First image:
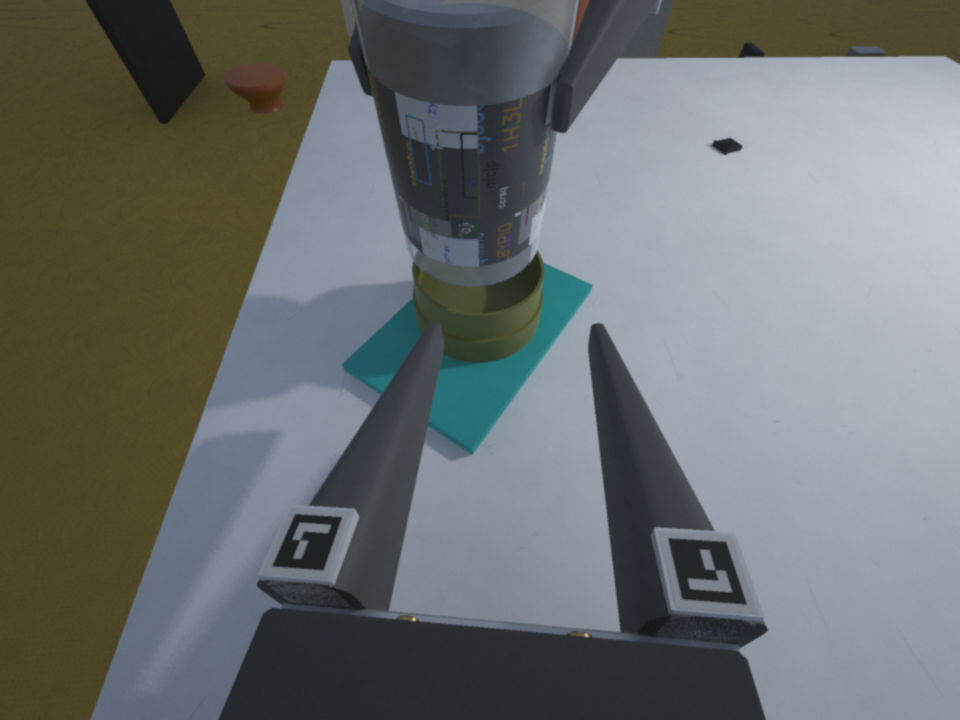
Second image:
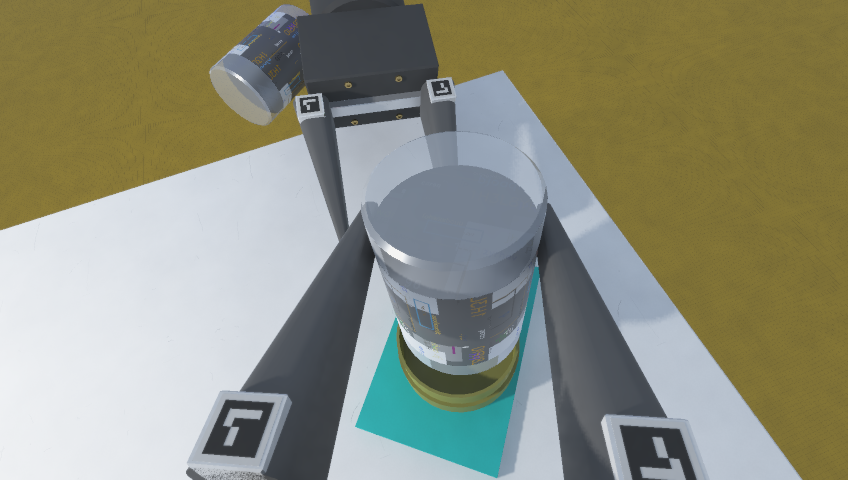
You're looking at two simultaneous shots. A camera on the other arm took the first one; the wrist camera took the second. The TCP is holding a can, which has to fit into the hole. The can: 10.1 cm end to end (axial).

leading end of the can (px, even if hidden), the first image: [472, 237]
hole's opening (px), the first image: [478, 265]
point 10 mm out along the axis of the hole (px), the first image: [478, 250]
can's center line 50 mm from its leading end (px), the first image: [470, 140]
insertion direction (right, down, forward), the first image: [-0.02, 0.57, 0.82]
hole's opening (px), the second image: [457, 333]
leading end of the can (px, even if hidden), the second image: [460, 316]
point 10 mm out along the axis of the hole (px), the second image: [456, 327]
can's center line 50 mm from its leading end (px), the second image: [457, 267]
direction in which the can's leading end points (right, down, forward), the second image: [0.10, 0.59, 0.80]
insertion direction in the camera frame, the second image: [0.09, 0.50, 0.86]
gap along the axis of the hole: 20.2 mm
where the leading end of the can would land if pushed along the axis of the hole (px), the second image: [460, 328]
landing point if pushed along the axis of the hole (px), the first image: [472, 268]
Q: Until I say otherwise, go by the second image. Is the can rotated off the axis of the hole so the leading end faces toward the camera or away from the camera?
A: toward
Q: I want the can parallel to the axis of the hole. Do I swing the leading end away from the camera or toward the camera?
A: away
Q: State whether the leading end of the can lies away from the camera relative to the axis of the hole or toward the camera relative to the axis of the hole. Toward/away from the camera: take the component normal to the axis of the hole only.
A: away
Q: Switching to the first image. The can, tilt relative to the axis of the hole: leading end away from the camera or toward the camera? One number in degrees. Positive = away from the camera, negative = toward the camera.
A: +6
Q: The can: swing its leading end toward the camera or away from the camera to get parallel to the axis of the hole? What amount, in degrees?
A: toward, 6 deg
